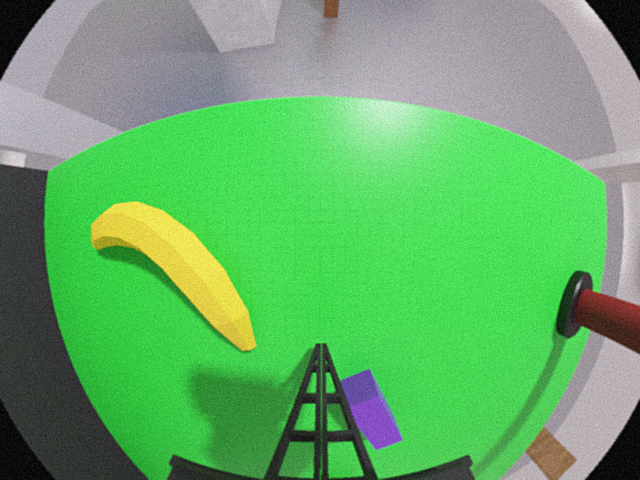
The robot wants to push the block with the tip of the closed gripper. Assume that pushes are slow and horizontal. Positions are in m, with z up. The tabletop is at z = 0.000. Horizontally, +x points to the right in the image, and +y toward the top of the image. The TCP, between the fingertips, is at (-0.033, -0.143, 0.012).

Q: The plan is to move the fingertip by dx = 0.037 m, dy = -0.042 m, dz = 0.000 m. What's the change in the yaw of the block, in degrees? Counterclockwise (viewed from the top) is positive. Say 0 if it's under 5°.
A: -12

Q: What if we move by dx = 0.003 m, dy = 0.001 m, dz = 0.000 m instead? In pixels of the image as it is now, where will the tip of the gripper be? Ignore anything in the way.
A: (325, 345)
